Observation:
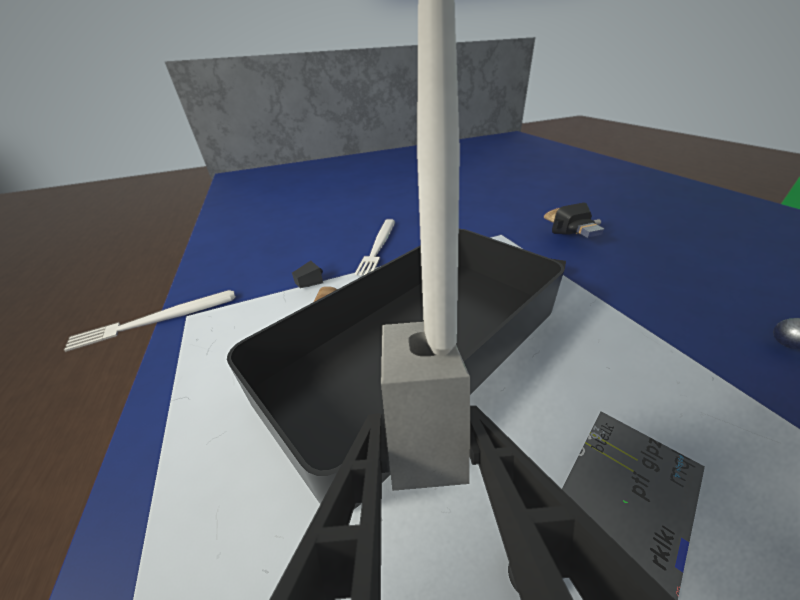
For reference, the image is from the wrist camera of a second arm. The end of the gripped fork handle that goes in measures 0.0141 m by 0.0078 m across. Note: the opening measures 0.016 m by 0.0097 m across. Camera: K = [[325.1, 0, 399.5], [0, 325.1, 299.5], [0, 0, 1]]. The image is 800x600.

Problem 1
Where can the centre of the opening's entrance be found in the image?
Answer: (425, 343)
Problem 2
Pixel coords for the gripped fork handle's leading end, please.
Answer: (439, 346)
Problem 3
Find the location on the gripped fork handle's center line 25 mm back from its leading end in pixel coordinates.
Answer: (438, 264)
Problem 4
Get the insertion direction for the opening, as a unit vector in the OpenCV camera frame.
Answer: [0.07, 0.94, 0.34]
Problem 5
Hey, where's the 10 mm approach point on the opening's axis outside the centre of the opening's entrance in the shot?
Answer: (423, 312)
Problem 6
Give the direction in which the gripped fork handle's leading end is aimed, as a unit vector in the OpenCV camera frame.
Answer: [0.06, 0.89, 0.44]
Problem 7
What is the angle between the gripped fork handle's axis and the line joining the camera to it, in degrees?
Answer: 55.3
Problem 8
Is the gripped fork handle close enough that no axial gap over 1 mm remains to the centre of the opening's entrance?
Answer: yes
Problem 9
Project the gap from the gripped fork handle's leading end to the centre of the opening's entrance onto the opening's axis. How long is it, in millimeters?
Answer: 1 mm
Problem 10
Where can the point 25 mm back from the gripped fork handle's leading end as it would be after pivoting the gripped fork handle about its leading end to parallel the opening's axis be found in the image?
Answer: (437, 261)
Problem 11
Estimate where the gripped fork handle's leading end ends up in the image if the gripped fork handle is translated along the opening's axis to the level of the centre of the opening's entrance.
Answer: (439, 348)
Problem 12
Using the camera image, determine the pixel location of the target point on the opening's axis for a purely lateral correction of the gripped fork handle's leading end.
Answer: (425, 341)
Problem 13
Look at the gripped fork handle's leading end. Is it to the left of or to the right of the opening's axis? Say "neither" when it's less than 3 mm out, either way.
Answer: right
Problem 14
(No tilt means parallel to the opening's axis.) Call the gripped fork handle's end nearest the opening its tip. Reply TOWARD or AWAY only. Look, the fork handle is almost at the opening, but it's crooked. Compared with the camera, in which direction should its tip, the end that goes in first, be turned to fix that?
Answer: TOWARD
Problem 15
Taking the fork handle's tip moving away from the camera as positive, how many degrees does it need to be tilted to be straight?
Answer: -6.6°
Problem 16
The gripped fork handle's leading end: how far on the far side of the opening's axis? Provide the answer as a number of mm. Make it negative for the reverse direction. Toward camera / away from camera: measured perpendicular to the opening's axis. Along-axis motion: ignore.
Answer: -4
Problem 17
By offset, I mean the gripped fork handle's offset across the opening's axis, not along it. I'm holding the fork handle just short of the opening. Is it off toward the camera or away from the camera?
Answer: It's off toward the camera.
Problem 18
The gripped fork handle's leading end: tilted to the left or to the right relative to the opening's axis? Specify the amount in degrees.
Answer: 0.8 degrees left
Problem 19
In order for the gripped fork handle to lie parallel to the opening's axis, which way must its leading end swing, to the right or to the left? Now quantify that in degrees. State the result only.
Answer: 0.8 degrees right
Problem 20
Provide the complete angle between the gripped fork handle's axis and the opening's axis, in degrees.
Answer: 6.6
